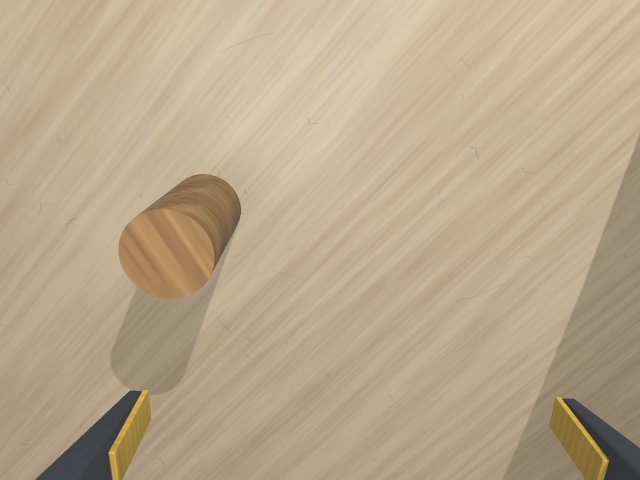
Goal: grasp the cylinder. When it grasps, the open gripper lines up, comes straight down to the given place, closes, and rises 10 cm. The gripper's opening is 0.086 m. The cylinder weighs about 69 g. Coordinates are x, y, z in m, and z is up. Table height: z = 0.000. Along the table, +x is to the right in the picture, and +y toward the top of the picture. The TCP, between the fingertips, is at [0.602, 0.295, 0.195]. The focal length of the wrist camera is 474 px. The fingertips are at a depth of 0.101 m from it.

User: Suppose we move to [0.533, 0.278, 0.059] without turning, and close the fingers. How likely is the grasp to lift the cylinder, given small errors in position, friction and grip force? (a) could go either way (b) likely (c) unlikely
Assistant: b

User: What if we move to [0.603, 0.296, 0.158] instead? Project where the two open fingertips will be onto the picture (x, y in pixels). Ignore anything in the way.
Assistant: [194, 318] and [494, 324]

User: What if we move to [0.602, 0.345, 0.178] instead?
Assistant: [149, 155] and [550, 166]
